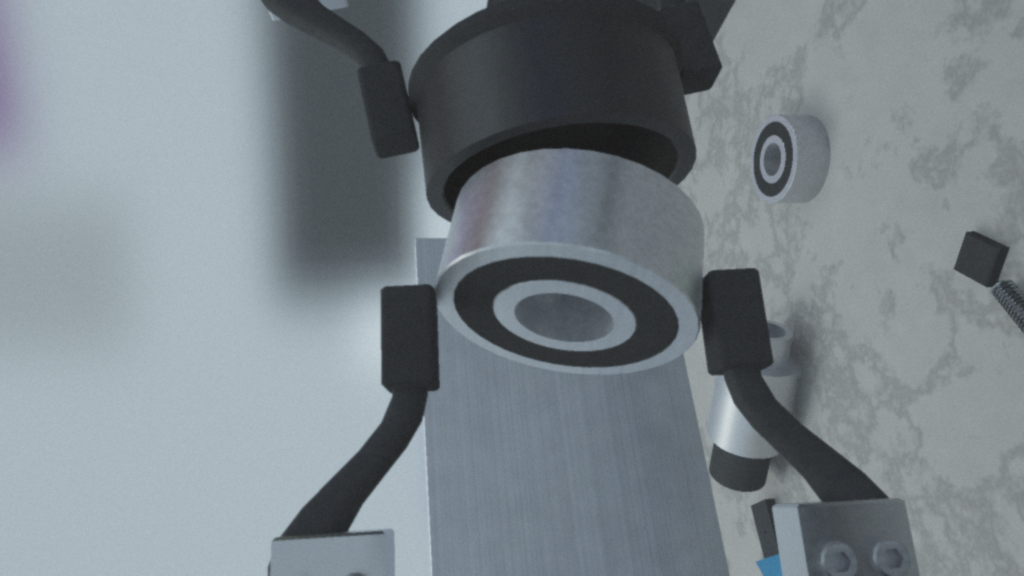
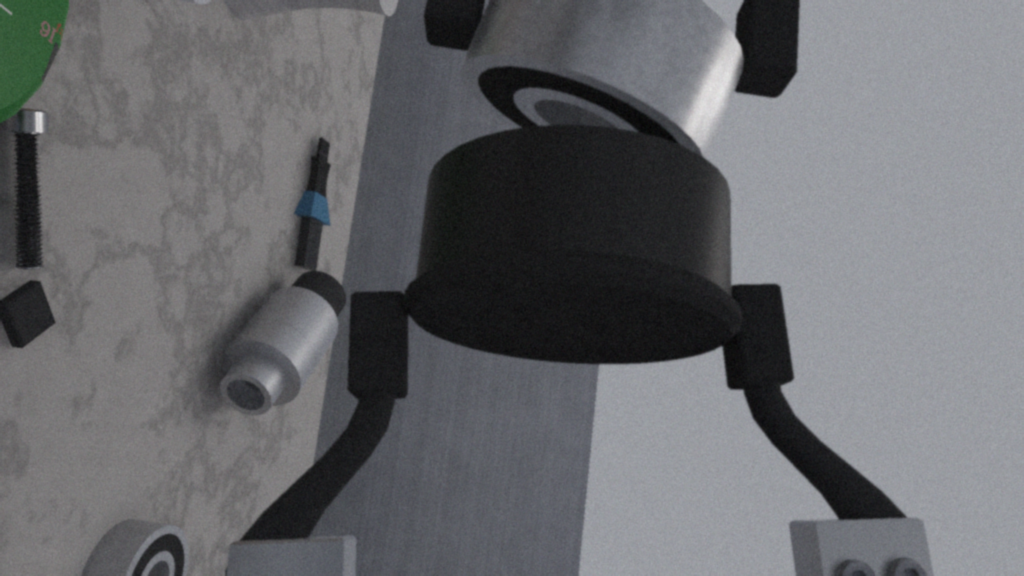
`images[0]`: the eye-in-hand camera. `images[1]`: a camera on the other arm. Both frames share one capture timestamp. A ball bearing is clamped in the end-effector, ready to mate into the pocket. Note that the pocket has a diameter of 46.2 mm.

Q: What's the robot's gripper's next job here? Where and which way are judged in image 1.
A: Swing the ball bearing's rear end 15.1 degrees right and 16.2 degrees to the far side, pivoting on its leading end. Move the ball bearing 1.6 mm left and 5.1 mm to the far side. Then slide it straight in.
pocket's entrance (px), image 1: [560, 183]
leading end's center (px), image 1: [577, 232]
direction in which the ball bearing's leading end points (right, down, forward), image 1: [0.17, -0.85, 0.49]
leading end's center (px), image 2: [579, 124]
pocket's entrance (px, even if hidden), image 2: [576, 201]
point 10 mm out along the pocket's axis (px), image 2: [579, 151]
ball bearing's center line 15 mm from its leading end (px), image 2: [610, 48]
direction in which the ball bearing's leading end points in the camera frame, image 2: [-0.38, 0.92, -0.06]
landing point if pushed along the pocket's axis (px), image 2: [575, 188]
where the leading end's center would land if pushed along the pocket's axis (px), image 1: [567, 171]
